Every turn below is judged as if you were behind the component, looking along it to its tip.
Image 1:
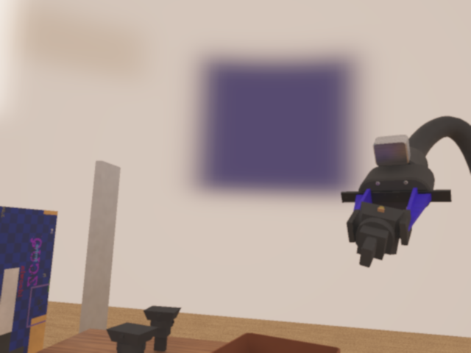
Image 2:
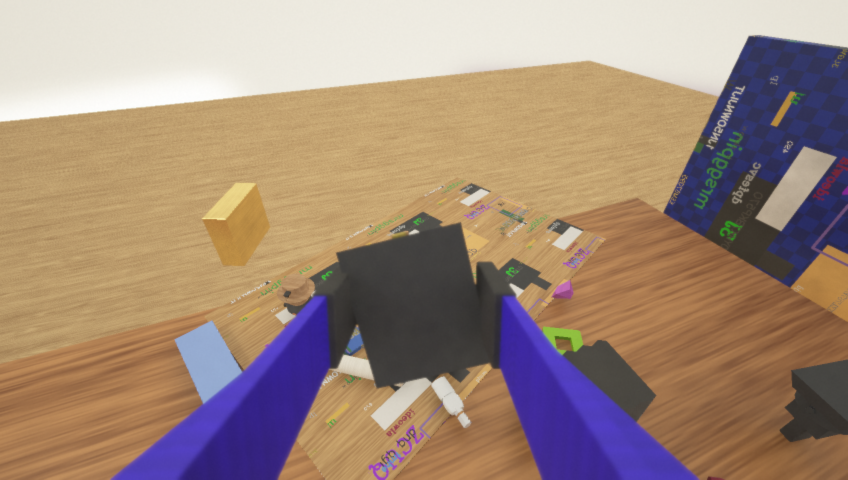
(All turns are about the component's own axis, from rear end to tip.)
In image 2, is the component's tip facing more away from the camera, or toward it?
Away

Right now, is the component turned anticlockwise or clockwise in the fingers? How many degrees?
13.9° anticlockwise
